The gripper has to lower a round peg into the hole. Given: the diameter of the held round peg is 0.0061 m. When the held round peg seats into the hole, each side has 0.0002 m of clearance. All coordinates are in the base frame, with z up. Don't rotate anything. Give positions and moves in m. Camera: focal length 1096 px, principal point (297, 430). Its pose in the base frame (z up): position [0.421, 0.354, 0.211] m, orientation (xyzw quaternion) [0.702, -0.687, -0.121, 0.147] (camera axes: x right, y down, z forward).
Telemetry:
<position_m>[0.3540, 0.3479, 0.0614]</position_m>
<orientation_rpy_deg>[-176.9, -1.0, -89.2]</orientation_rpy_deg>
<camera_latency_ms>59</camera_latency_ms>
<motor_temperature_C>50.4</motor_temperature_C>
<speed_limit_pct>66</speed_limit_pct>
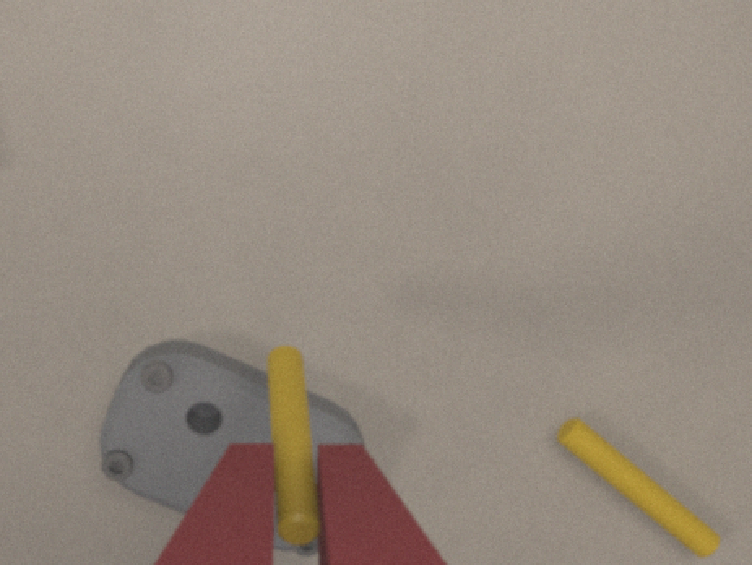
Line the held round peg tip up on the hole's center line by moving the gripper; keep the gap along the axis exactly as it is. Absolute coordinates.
[0.3378, 0.3621, 0.0614]
